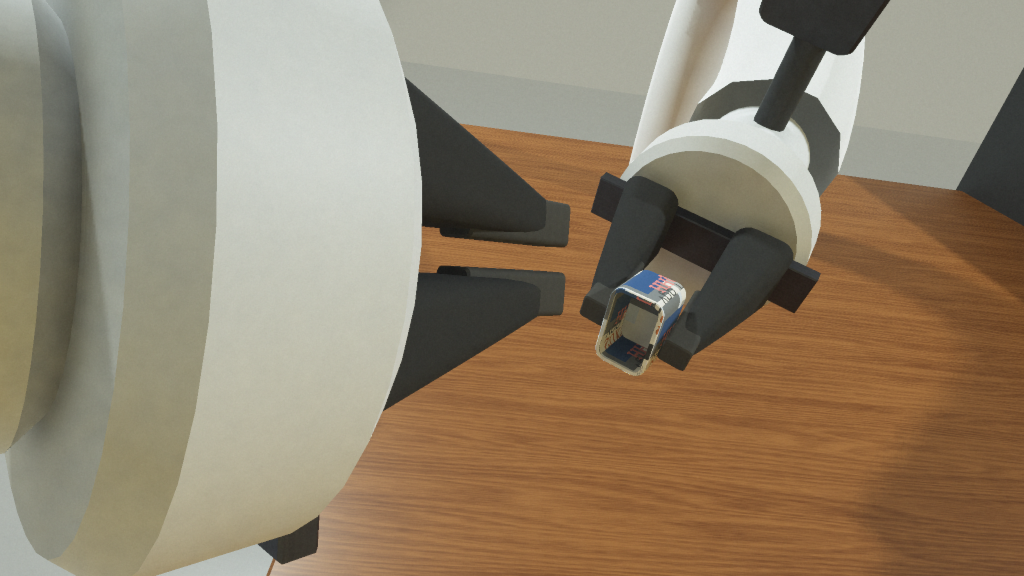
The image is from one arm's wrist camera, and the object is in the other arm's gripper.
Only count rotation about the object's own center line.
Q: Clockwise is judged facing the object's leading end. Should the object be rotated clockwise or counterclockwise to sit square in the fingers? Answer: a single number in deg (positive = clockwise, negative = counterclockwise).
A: 7
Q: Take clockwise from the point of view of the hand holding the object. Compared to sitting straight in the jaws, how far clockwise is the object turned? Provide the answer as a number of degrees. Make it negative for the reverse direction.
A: 7
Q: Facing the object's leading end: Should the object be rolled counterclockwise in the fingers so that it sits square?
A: No
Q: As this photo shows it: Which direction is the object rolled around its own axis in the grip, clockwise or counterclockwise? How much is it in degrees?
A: Counterclockwise, 7 deg
